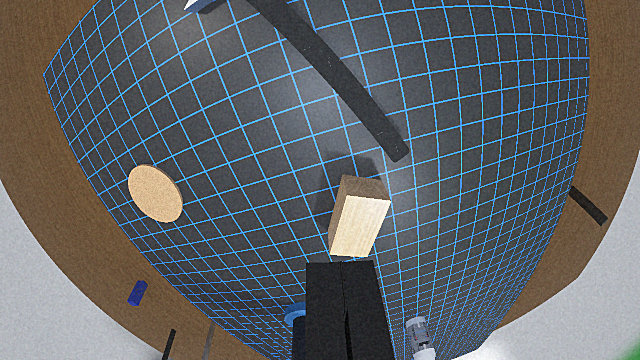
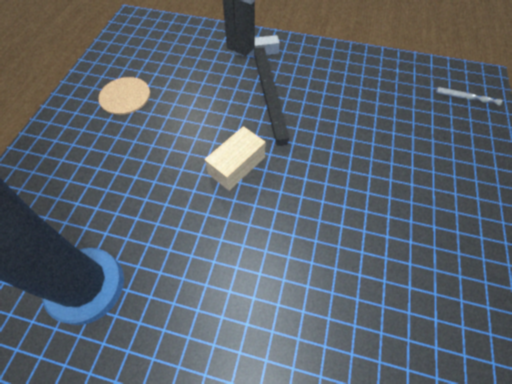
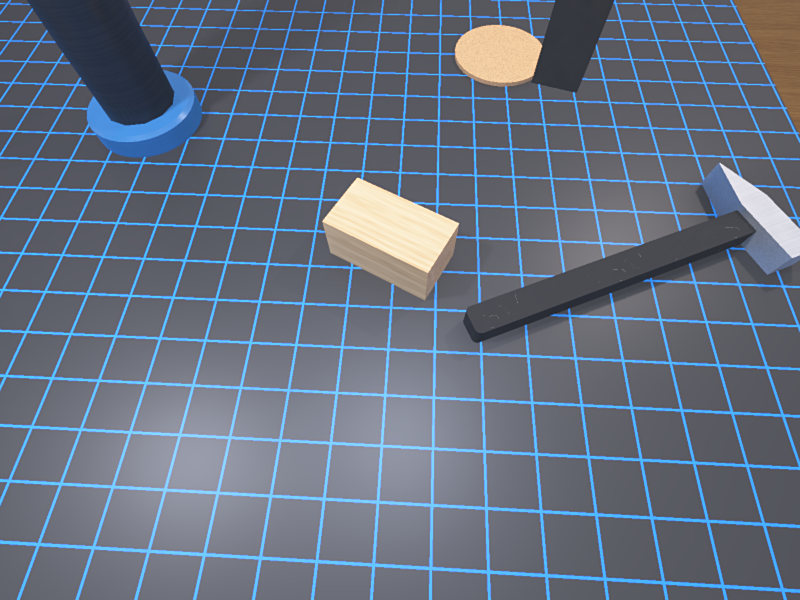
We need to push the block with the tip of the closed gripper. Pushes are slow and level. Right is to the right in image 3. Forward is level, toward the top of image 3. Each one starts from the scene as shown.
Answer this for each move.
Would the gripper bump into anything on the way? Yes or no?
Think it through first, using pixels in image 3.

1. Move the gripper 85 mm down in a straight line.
Path of the gripper's tip: [559, 68] to [516, 192]
Height above the table: 147 mm to 62 mm
Nothing is in the way.
Answer: No

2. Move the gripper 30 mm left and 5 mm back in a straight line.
Path of the gripper's tip: [559, 68] to [495, 75]
Height above the table: 147 mm to 147 mm
Nothing is in the way.
Answer: No
